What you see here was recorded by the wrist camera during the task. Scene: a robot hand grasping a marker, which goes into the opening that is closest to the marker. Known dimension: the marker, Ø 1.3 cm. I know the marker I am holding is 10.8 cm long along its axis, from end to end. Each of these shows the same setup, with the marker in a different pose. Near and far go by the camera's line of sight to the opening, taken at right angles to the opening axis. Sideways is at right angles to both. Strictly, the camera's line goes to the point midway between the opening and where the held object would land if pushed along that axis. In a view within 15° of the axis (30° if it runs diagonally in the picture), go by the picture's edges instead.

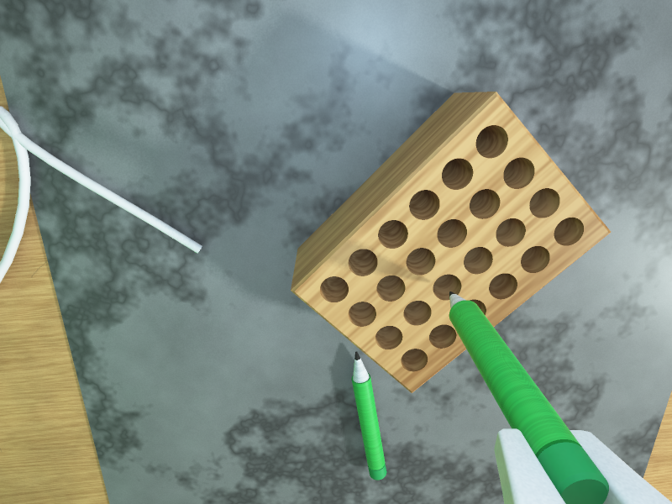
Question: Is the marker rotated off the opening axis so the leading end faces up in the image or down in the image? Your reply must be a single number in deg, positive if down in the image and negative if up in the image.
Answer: 0

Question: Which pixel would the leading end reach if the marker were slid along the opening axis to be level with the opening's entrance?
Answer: (447, 287)

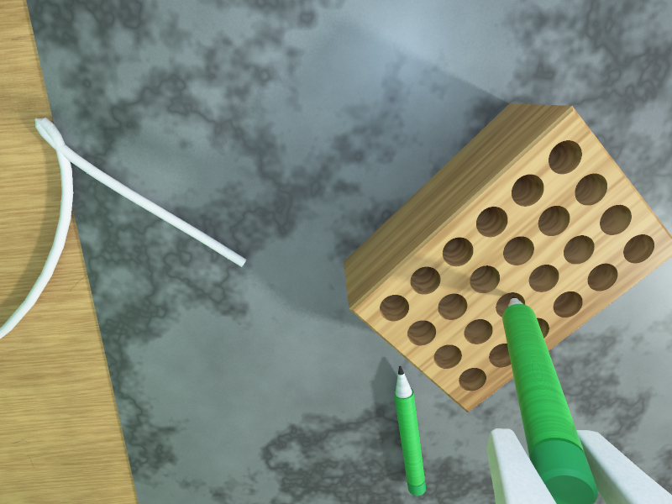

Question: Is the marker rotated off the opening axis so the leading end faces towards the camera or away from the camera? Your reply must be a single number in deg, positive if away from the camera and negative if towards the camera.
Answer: +12

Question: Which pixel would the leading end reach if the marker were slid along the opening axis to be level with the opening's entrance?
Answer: (512, 296)

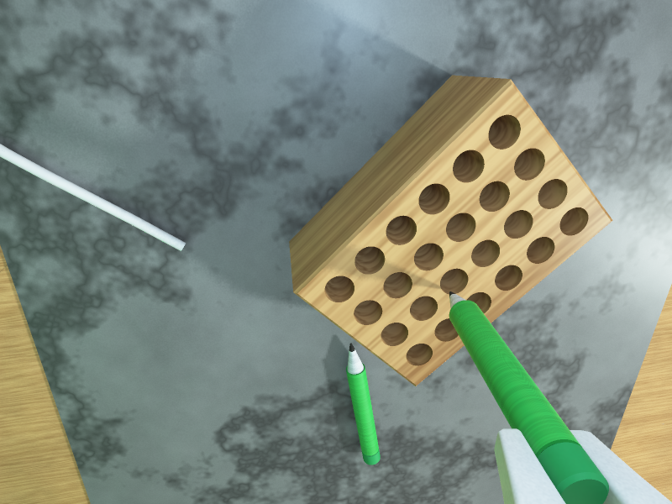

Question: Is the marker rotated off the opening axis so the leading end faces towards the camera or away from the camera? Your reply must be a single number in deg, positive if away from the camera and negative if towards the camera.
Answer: +7

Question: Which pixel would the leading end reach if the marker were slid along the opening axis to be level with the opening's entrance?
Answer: (448, 290)
